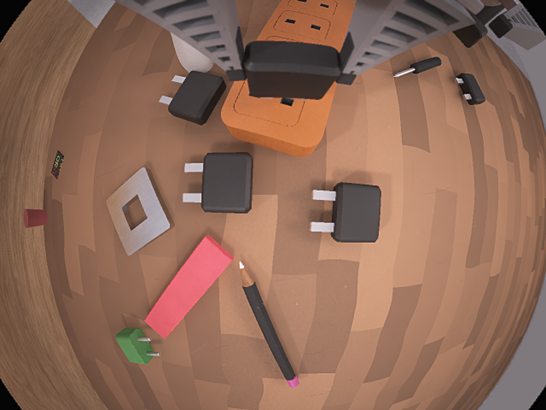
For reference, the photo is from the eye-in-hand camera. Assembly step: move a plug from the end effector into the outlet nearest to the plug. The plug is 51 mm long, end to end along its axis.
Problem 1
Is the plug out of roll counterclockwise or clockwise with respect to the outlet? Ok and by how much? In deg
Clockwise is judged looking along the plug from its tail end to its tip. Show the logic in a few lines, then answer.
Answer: Across its tip, its midline runs from [262, 97] to [305, 98]
Matched to the outlet, that would run from [263, 91] to [305, 104]
So it's rolled about 18° counterclockwise
Final answer: Counterclockwise, 18°
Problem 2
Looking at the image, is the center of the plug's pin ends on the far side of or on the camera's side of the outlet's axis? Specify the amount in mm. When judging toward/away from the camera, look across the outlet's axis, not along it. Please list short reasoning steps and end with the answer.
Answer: Tip at [284, 97], outlet at [271, 97]
Gap along the axis ≈ 3.4 mm
Pushed straight in, it lands at [284, 100]
Its miss has a component of 2.7 px towards the camera
Scale that way ≈ 1.24 px/mm
Offset = 2.7 / 1.24 = 2.2 mm
Final answer: Camera's side, 2.2 mm
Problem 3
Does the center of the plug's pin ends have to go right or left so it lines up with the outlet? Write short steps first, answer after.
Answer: Tip at [284, 97], outlet at [271, 97]
Gap along the axis ≈ 3.4 mm
Pushed straight in, it lands at [284, 100]
Its miss has a component of 13.0 px right
Scale that way ≈ 1.52 px/mm
Offset = 13.0 / 1.52 = 8.6 mm
Final answer: Left
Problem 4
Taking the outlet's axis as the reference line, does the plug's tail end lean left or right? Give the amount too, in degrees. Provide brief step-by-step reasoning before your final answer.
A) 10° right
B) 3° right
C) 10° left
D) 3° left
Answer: Tip at [284, 97]
50 mm back along its center line: [294, 53]
If it were straight, that would be at [288, 43]
The difference has a component of 5.8 px right
At about 2.37 px/mm, that's 5.8 / 2.37 = 2.4 mm
Its tail end leans asin(2.4 / 50) = 3° that way, so its tip points left
Final answer: B
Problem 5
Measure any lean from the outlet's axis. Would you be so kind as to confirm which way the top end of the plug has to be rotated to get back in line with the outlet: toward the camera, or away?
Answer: Away
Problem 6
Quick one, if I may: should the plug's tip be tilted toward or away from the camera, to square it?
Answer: Toward
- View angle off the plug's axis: 24°
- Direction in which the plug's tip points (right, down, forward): [-0.04, -0.15, 0.99]
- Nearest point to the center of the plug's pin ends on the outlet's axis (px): [271, 94]
